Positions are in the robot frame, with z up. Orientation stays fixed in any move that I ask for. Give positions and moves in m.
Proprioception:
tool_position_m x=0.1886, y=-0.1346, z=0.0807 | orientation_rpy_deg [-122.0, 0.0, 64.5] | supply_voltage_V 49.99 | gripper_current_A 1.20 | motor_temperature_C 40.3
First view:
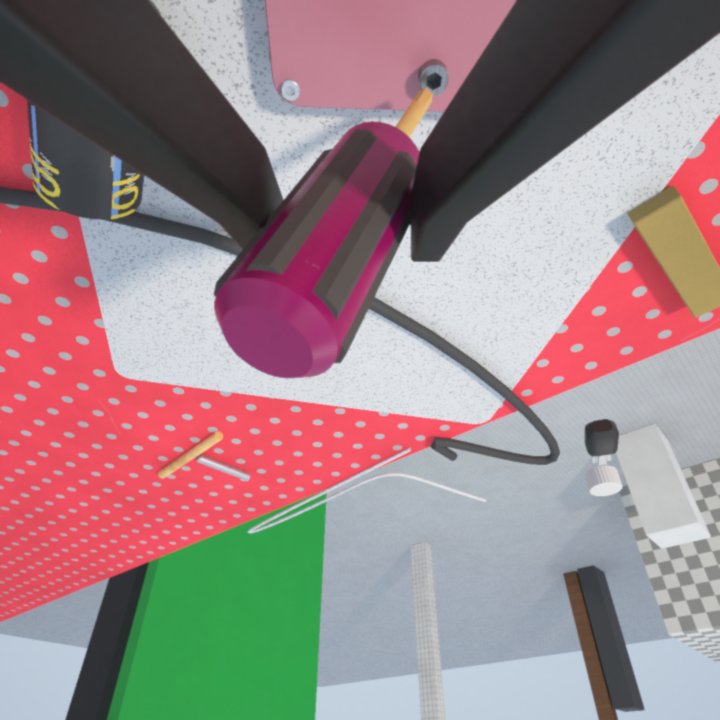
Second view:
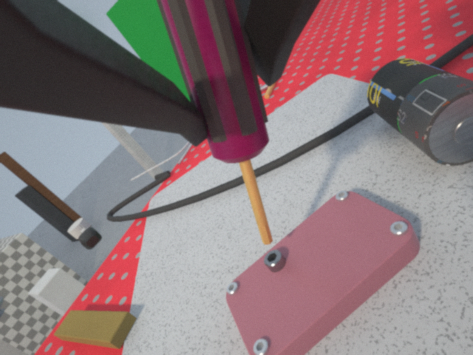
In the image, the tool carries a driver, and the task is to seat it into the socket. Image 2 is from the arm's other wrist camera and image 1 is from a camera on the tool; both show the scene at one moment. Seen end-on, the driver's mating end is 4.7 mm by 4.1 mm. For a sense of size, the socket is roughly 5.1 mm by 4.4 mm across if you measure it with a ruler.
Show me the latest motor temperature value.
40.3 C
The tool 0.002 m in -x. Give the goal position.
x=0.1866, y=-0.1346, z=0.0807
